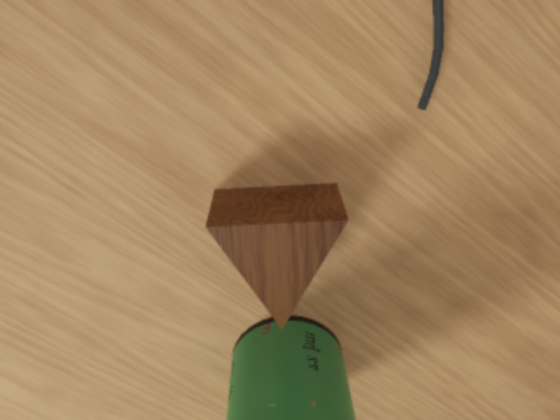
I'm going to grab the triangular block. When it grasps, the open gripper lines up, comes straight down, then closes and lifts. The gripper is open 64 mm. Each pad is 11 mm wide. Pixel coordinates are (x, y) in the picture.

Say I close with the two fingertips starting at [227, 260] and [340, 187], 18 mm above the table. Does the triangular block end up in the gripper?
Yes
